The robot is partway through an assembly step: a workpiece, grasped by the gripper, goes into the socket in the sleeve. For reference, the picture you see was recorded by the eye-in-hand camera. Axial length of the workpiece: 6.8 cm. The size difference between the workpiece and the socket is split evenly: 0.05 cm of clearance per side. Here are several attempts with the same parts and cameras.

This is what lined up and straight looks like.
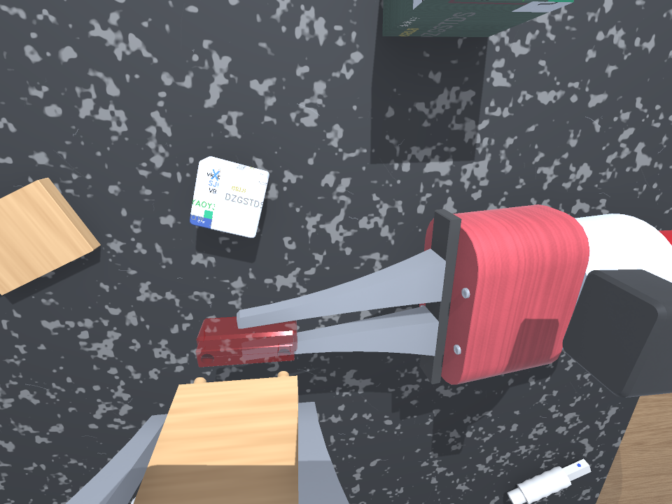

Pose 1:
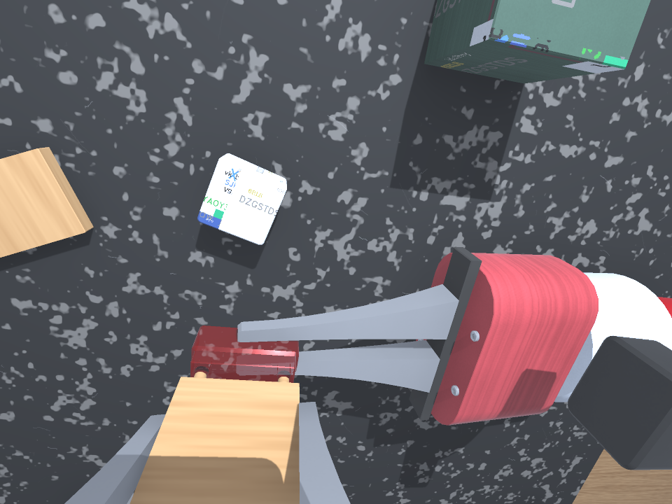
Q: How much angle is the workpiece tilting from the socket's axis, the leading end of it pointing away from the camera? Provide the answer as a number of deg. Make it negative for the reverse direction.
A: 0.0
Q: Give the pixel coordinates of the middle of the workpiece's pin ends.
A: (243, 377)
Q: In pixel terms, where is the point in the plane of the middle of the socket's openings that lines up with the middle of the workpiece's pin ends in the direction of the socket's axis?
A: (243, 374)
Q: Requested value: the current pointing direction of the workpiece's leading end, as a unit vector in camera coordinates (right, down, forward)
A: [-0.10, -0.41, 0.91]

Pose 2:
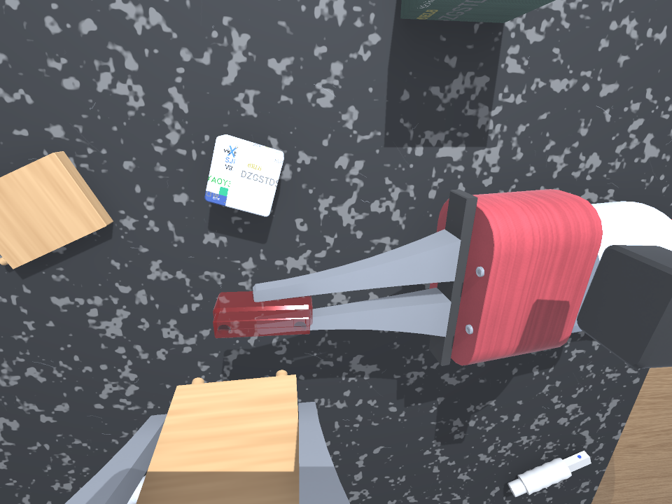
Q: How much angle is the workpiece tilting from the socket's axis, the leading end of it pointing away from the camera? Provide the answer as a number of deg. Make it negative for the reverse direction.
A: -0.6
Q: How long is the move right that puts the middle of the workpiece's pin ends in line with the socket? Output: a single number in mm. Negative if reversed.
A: 6.0
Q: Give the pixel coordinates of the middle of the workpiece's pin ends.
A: (240, 377)
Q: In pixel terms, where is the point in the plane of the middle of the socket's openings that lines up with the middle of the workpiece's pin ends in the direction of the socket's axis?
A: (245, 348)
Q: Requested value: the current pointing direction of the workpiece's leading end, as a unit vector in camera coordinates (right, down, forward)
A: [-0.14, -0.42, 0.90]

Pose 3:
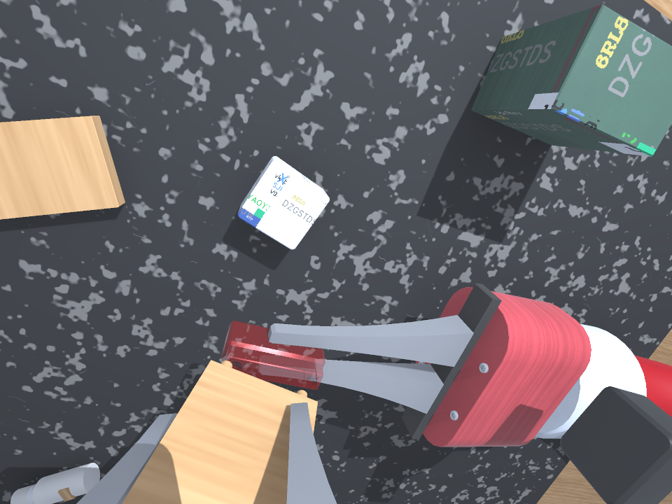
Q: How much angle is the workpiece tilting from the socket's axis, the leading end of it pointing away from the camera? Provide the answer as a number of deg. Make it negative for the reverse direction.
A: 4.0
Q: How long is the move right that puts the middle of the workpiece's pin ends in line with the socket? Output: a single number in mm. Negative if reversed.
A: 3.6
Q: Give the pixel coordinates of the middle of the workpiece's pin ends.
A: (265, 379)
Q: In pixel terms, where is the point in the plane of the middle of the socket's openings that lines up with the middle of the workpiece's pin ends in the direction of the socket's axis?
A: (265, 372)
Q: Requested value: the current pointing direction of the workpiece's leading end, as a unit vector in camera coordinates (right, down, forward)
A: [0.05, -0.33, 0.94]

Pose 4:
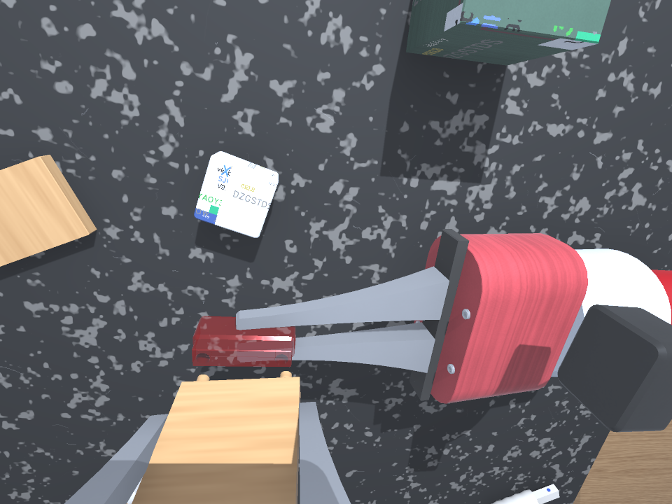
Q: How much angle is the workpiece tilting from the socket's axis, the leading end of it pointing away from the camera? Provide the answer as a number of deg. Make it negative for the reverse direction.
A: -3.1
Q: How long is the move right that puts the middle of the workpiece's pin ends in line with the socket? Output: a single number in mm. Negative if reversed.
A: -2.2
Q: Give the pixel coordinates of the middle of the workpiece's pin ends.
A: (245, 375)
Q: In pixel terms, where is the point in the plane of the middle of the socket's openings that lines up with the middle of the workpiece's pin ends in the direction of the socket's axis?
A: (248, 359)
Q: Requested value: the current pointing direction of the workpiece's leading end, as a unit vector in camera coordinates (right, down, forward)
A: [-0.07, -0.45, 0.89]

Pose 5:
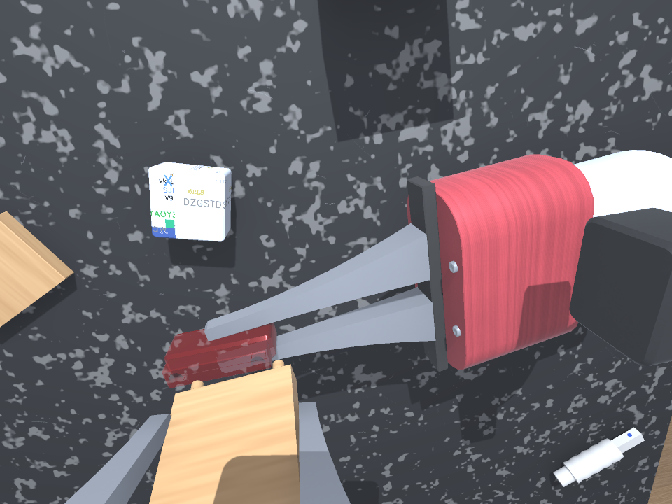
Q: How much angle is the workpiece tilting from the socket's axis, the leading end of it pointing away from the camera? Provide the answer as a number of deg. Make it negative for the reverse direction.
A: -7.6
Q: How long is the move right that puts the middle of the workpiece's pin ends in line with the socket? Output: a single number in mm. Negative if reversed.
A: -8.4
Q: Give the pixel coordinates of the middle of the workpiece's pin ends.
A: (238, 372)
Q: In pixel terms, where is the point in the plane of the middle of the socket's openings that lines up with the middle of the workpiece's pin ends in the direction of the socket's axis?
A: (238, 370)
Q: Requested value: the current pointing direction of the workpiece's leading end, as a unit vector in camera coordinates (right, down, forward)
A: [-0.16, -0.54, 0.83]

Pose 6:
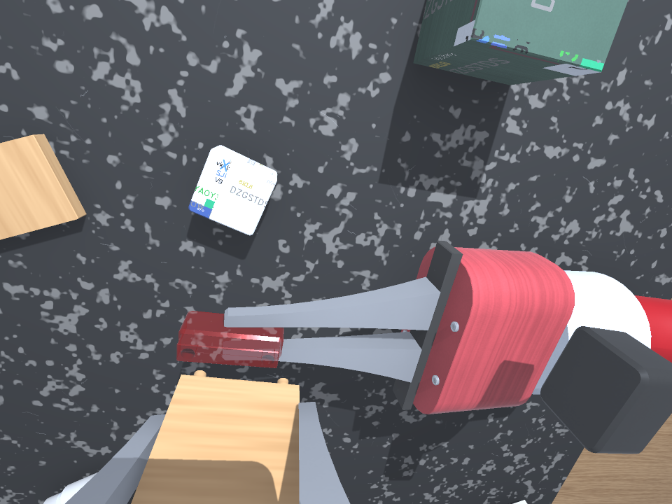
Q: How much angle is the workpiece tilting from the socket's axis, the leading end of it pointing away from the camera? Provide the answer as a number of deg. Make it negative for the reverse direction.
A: 0.0
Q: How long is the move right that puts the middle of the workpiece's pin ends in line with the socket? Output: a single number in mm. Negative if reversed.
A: -7.3
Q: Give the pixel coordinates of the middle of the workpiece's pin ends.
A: (242, 377)
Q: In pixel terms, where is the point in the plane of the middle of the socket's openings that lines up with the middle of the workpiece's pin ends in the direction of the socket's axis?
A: (245, 362)
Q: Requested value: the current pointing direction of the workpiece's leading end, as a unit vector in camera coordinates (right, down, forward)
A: [-0.11, -0.41, 0.91]
